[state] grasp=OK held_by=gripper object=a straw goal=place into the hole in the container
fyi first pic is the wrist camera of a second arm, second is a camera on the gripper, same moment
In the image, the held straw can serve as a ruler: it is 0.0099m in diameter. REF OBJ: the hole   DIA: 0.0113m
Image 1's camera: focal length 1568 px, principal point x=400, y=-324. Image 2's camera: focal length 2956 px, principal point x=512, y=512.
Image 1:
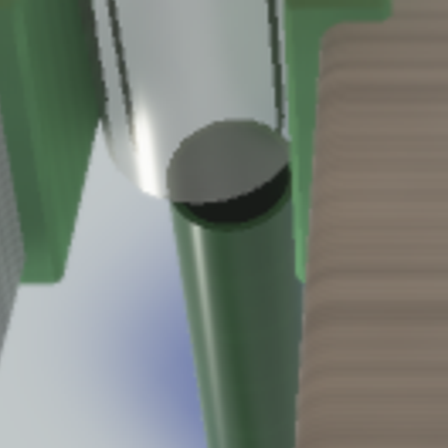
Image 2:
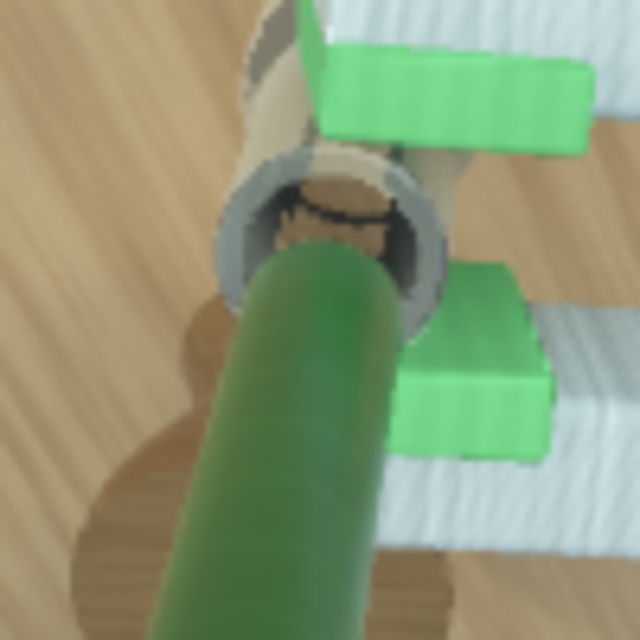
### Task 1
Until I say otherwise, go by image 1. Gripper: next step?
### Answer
Shift the straw 1.4 mm left. Then slide it straight in.
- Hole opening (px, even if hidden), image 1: x=207, y=117
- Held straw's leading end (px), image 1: x=232, y=173
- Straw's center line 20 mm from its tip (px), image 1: x=248, y=316
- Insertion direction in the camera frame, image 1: [0.00, -0.79, -0.61]
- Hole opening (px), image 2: x=330, y=260
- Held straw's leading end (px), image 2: x=322, y=317
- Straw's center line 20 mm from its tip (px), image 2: x=297, y=437
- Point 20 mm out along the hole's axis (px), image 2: x=307, y=370
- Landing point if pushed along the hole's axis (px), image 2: x=330, y=282
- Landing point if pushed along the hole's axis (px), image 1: x=226, y=118
